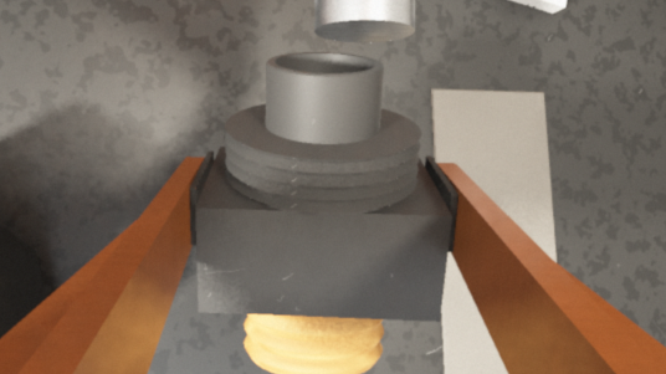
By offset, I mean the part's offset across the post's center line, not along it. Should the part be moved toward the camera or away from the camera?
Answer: toward the camera

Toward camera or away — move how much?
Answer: 3.4 mm toward the camera.

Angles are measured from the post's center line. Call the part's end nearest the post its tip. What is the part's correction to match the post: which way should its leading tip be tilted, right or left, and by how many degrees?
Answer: Left, 2 degrees

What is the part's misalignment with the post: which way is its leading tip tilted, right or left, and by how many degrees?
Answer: Right, 2 degrees

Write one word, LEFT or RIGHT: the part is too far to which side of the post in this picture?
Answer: LEFT

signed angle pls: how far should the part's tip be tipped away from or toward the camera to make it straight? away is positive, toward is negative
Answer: +22°
